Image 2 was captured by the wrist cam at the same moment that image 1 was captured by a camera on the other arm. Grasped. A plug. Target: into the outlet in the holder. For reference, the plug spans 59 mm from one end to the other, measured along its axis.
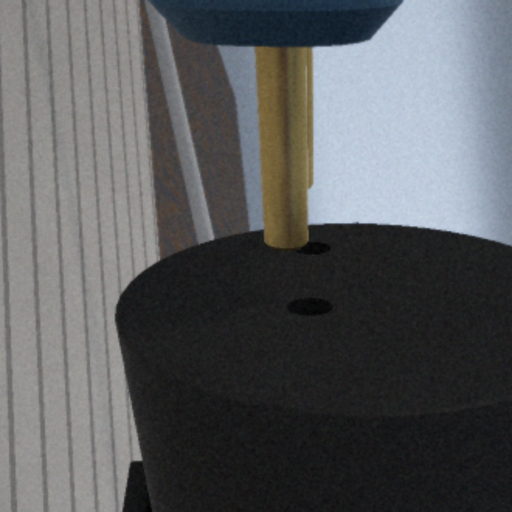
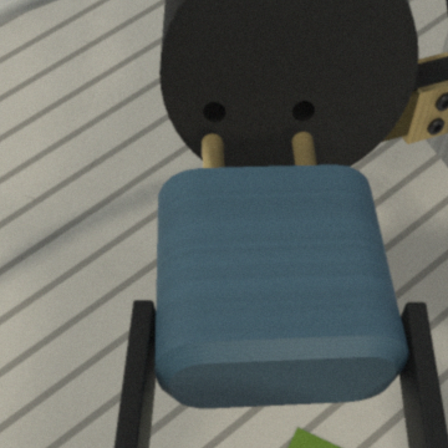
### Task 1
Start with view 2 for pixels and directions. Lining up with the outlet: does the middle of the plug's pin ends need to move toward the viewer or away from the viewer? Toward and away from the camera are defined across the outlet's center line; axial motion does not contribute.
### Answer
Toward
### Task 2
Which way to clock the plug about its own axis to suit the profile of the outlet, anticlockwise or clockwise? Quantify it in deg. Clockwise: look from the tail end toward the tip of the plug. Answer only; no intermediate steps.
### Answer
1 degree anticlockwise
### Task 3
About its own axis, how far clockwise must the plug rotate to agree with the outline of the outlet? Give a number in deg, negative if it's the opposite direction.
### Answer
-1
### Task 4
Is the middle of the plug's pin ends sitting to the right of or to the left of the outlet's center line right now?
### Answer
Left
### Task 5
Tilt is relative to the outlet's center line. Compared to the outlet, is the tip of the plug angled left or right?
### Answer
Left.
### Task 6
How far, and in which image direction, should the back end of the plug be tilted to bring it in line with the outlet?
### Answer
2° to the left
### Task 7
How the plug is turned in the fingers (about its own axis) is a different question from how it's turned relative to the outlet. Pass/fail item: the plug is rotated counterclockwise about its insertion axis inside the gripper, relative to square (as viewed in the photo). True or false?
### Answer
False
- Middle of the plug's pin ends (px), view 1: (291, 214)
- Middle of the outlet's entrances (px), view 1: (310, 274)
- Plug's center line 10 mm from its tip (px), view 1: (288, 108)
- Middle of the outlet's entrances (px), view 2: (259, 111)
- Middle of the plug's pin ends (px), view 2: (257, 140)
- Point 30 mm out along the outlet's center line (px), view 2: (264, 215)
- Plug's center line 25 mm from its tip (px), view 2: (266, 228)
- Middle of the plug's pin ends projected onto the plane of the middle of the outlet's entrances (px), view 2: (256, 120)
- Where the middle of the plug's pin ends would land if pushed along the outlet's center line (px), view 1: (292, 273)
